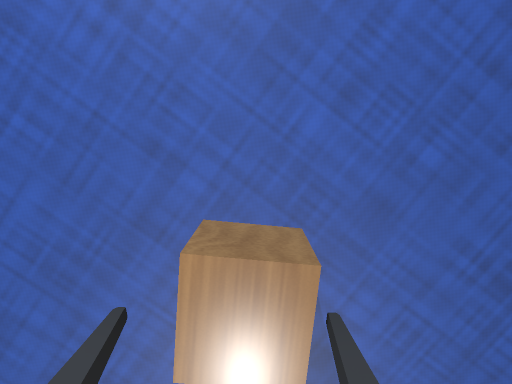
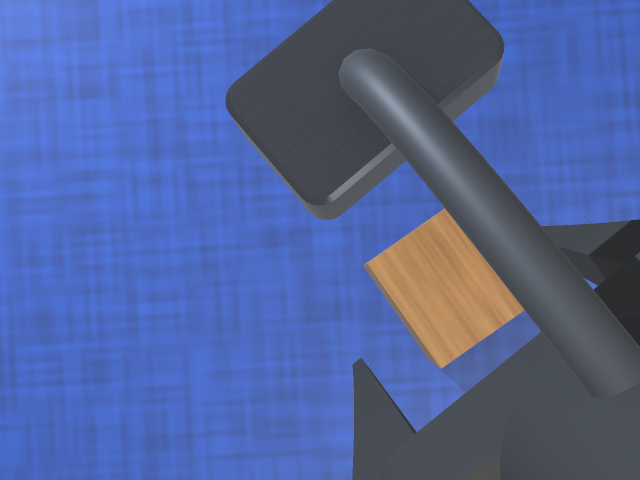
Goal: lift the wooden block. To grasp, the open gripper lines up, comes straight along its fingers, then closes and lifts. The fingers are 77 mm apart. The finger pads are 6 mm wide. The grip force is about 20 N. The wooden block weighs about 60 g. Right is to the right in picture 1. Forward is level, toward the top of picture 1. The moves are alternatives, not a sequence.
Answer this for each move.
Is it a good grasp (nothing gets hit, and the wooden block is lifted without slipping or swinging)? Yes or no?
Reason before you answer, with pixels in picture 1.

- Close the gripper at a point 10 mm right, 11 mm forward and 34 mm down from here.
Open fingertips: [174, 253] and [331, 257]
Their height above the table: -3 mm
Way in: a finger hits the table at [332, 265].
Answer: No

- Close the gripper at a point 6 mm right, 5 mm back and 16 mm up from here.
Open fingertips: [124, 351] and [354, 357]
Their height above the table: 48 mm
Way in: clear.
Between the pads: nothing. They close 2 mm short of it.
Answer: No

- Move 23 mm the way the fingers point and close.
Open fingertips: [146, 273] and [316, 277]
Their height above the table: 9 mm
Way in: clear.
The fingers overlap it by 38 mm from their tips.
Width at the pads: 47 mm
Once gripped, the pads press on it head-on.
Weight: about 60 g
Center of mass: [246, 294]
The pads can hold that.
Answer: Yes

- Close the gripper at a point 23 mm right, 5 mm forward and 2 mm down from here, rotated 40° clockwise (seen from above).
Open fingertips: [210, 237] and [356, 360]
Their height above the table: 29 mm
Way in: a finger hits the wooden block at [190, 266].
Answer: No

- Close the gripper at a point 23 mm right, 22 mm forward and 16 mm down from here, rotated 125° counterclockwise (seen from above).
Open fingertips: [233, 169] and [330, 315]
Their height above the table: 15 mm
Way in: clear.
The fingers overlap it by 31 mm from their tips.
They meet a corner or a slope.
That's too steep for friction to hold.
Answer: No

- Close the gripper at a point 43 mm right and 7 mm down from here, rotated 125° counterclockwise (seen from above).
Open fingertips: [284, 228] and [381, 374]
Their height above the table: 24 mm
Way in: clear.
The fingers overlap it by 21 mm from their tips.
They meet a corner or a slope.
That's too steep for friction to hold.
Answer: No

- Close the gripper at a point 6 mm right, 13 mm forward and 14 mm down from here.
Open fingertips: [151, 264] and [333, 269]
Their height above the table: 17 mm
Way in: clear.
The fingers overlap it by 29 mm from their tips.
Width at the pads: 47 mm
Once gripped, the pads press on it head-on.
Weight: about 60 g
Center of mass: [246, 294]
The pads can hold that.
Answer: Yes

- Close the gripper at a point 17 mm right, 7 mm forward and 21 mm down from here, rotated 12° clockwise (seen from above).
Open fingertips: [184, 254] and [351, 292]
Their height above the table: 11 mm
Way in: clear.
The fingers overlap it by 36 mm from their tips.
Width at the pads: 47 mm
Once gripped, the pads press on it head-on.
Weight: about 60 g
Center of mass: [246, 294]
The pads can hold that.
Answer: Yes
